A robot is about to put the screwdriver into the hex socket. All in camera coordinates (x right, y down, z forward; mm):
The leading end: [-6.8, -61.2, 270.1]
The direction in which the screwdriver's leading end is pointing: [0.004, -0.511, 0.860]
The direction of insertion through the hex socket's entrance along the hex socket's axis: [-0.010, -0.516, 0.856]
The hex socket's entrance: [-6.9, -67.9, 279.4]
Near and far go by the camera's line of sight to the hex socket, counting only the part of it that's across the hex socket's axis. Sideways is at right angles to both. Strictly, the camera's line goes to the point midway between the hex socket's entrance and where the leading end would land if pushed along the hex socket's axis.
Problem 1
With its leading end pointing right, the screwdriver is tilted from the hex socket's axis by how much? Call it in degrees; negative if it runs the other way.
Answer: +0.8
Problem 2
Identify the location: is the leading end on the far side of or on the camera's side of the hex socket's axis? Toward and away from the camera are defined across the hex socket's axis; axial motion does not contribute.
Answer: far side
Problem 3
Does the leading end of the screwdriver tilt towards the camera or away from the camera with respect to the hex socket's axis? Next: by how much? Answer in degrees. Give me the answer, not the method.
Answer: 0.3° away
